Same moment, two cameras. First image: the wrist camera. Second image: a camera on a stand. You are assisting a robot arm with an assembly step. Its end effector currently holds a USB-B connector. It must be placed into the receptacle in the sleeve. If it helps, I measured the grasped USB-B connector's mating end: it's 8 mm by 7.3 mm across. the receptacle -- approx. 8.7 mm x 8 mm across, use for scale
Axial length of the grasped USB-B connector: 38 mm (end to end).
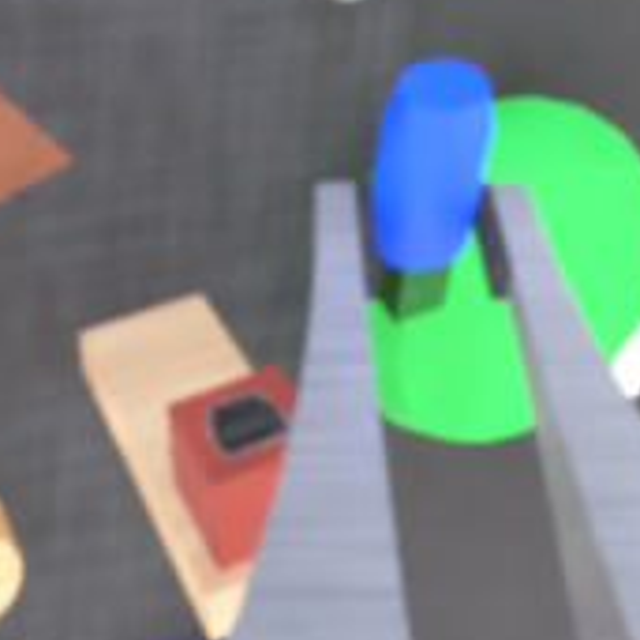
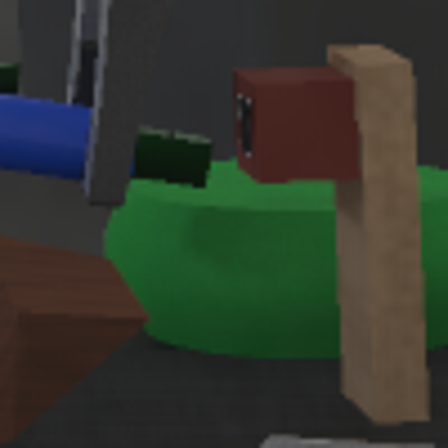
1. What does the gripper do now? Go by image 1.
Swing the USB-B connector's back end 5° left and 10° away from the camera, pivoting on its tip. Move the USB-B connector 21.2 mm left and 22.2 mm towards the camera. Then guide it straight in.

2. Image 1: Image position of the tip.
(406, 298)

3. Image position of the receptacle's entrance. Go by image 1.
(246, 421)

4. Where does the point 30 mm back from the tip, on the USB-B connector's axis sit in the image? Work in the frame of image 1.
(435, 133)

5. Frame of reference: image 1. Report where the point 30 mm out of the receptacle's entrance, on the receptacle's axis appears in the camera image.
(232, 219)

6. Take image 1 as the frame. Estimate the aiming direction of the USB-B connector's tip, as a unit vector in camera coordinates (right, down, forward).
[-0.05, 0.79, 0.61]

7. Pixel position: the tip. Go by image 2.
(205, 163)

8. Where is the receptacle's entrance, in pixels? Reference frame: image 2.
(245, 126)

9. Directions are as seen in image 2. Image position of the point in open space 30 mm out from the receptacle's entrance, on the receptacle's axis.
(39, 133)

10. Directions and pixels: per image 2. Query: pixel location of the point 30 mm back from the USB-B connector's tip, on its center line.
(11, 132)

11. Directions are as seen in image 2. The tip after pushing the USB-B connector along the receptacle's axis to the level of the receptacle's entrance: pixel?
(210, 163)

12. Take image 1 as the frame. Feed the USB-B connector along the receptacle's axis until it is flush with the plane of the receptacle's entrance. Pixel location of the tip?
(406, 302)
